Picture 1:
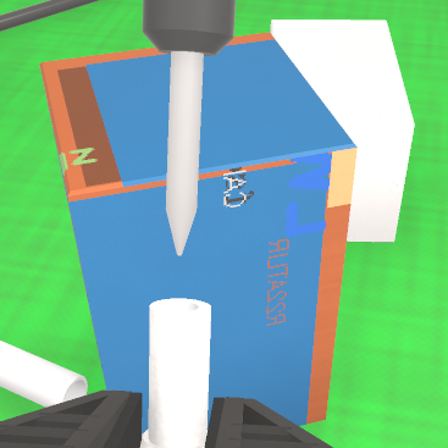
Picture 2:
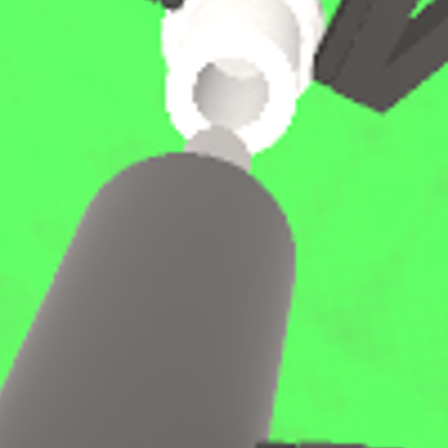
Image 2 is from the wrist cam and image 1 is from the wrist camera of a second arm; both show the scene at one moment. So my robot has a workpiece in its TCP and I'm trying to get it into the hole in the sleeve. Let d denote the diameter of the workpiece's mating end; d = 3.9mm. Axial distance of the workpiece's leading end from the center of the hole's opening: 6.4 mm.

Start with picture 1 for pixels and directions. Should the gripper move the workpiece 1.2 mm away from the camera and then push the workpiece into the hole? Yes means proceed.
No. That move goes the wrong way. Shift the workpiece 1.2 mm toward the camera. Then push it straight in.
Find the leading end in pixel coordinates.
(179, 255)
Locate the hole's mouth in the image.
(180, 306)
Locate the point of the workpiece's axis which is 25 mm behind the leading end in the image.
(187, 48)
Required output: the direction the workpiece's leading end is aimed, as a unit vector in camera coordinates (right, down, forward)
[-0.06, 0.97, 0.24]
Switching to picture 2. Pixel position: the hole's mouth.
(231, 93)
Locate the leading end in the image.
(224, 135)
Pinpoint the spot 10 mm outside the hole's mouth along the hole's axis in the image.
(223, 127)
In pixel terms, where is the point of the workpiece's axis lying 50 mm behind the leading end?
(134, 421)
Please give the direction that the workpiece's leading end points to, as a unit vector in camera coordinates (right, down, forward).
[0.04, -0.21, 0.98]
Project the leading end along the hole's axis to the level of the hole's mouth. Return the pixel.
(228, 113)
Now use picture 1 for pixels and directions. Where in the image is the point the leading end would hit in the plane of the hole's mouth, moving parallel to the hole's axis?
(178, 303)
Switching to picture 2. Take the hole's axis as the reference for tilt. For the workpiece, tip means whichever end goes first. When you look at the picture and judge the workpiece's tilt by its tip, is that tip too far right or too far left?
The tip is too far right.
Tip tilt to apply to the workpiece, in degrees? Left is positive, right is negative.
+2°
